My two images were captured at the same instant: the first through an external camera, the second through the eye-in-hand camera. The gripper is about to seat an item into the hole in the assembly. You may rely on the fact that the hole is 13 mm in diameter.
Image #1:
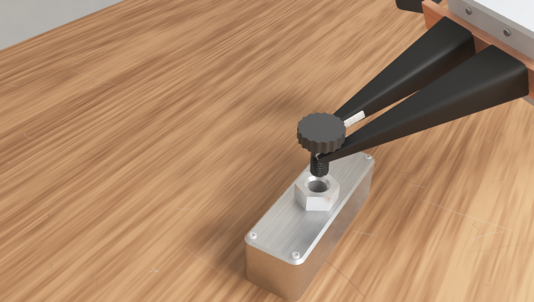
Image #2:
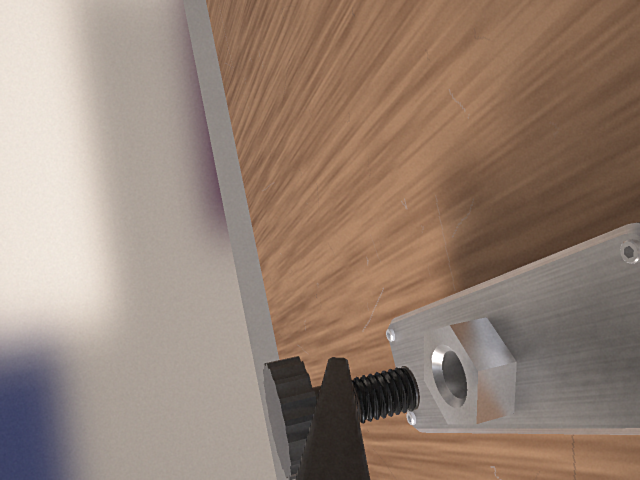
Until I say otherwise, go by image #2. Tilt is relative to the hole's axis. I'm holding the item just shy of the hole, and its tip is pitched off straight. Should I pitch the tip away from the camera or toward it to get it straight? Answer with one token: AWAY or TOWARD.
AWAY
